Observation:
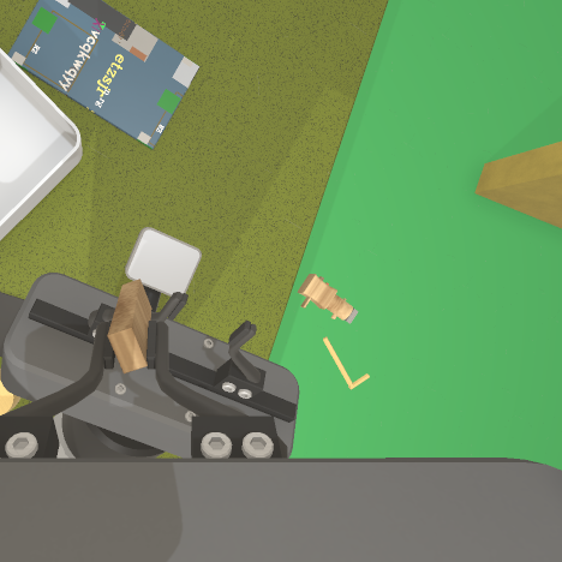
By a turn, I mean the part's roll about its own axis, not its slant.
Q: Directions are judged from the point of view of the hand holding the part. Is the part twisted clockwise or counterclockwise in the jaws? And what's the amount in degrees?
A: counterclockwise, 19°
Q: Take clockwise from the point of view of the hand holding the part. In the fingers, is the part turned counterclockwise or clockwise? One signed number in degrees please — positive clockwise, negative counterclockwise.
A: -19
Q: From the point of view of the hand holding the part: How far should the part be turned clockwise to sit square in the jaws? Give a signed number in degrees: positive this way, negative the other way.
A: 19
